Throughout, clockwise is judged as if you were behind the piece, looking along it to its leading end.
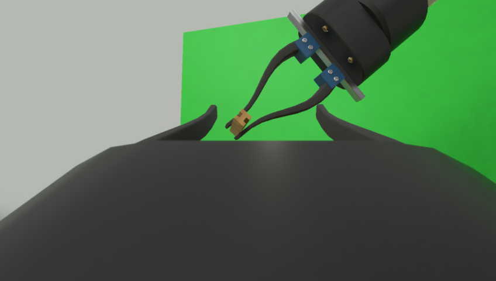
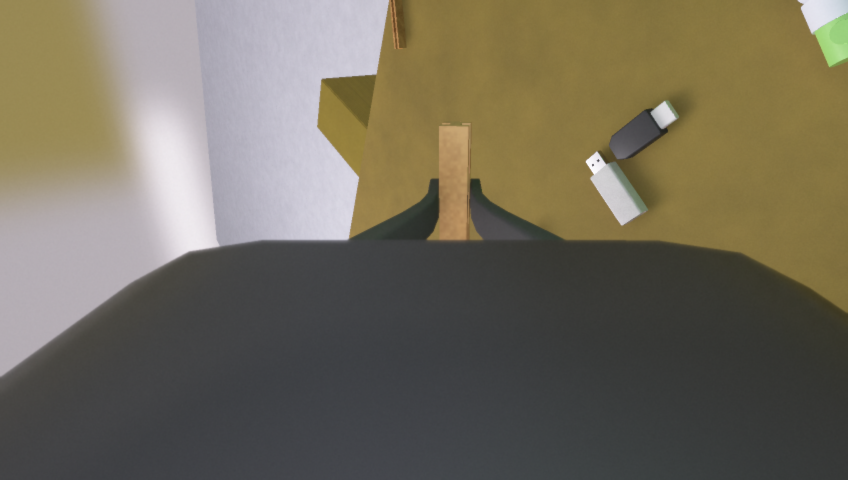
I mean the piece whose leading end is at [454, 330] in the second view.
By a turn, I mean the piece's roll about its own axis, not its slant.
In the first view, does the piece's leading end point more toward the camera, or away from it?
toward

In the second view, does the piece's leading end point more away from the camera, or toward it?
away

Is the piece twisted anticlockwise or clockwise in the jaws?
clockwise

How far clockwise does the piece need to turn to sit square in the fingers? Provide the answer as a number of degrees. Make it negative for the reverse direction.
-8
